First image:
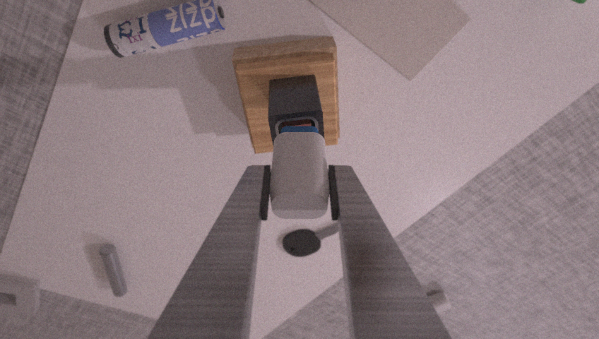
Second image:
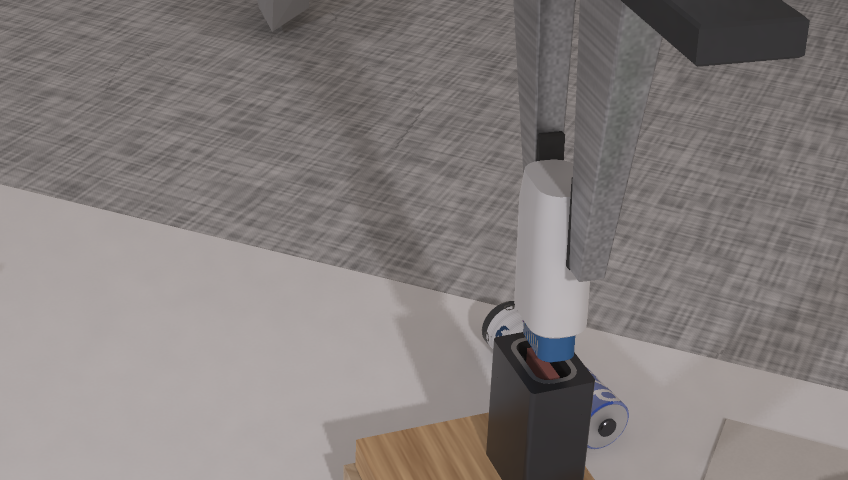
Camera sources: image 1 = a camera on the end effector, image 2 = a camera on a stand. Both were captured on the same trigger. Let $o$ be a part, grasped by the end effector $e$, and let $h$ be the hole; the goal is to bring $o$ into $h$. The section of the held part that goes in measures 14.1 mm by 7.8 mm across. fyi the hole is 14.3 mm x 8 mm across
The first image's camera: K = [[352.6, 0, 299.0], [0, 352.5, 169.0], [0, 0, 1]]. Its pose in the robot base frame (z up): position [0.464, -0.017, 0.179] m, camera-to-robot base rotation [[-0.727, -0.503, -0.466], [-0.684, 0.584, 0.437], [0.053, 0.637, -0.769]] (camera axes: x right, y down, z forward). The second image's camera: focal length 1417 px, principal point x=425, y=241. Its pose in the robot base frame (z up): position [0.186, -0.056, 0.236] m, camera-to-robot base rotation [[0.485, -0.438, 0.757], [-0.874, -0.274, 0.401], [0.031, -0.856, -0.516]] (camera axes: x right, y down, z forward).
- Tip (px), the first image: x=299, y=134
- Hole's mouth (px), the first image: x=296, y=129
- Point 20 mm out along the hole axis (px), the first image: x=299, y=160
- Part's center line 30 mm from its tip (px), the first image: x=299, y=188
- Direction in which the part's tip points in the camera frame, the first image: [0.00, -0.64, 0.76]
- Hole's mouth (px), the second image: x=543, y=359
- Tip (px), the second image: x=548, y=343
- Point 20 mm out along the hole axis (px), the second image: x=550, y=277
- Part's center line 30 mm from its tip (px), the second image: x=556, y=213
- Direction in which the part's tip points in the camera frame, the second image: [-0.01, 0.88, 0.47]
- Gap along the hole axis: 4.4 mm
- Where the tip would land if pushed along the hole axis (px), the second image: x=546, y=361
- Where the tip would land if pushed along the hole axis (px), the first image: x=298, y=128
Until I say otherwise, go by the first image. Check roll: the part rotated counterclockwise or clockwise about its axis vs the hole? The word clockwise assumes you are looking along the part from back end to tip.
Clockwise
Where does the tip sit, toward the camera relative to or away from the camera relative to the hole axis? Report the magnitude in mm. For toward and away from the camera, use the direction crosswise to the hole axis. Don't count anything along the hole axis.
Toward, 0.4 mm
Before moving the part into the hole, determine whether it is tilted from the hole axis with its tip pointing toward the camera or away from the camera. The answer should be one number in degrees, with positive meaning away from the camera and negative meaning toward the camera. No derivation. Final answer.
-0.3
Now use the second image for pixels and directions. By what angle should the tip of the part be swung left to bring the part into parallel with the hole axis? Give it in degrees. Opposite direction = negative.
1.5
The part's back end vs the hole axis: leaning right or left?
Left
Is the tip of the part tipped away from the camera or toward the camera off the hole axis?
Toward
